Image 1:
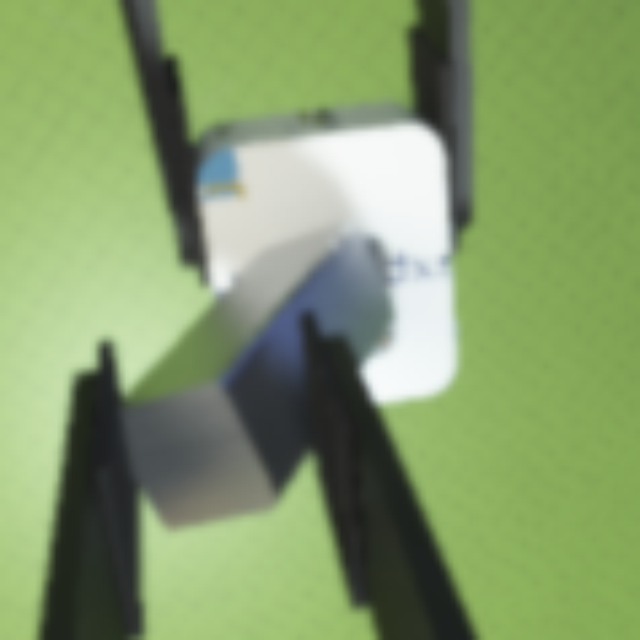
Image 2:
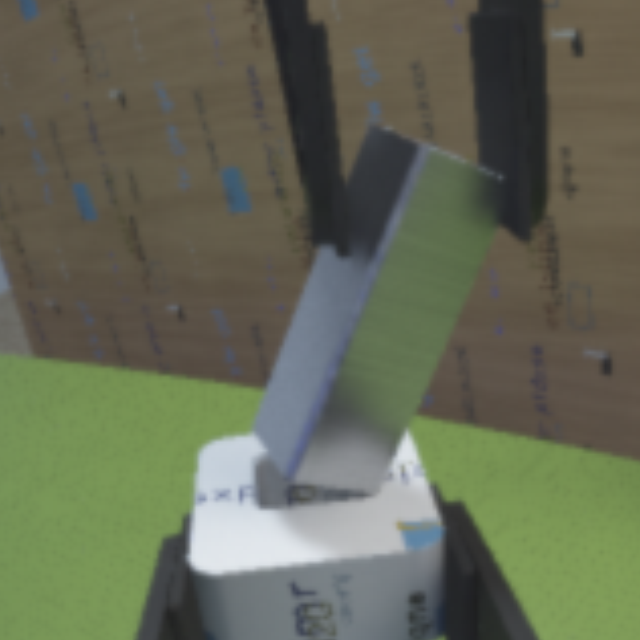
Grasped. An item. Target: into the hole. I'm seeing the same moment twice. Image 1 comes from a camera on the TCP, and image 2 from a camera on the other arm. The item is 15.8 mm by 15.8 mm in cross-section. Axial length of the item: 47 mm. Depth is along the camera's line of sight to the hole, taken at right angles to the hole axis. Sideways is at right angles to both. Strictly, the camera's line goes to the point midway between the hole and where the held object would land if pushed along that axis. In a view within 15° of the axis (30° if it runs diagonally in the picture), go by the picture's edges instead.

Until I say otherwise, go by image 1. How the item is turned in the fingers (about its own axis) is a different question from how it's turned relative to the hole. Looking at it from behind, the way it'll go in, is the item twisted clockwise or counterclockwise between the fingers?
counterclockwise
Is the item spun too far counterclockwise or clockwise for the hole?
Counterclockwise
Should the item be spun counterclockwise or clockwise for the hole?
Clockwise
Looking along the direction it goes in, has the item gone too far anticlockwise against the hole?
Yes
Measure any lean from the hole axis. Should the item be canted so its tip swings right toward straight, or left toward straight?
Left
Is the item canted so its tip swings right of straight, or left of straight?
Right
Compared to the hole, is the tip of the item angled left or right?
Right.
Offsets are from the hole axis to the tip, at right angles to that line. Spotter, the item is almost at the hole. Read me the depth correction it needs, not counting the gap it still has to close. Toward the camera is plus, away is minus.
-4 mm
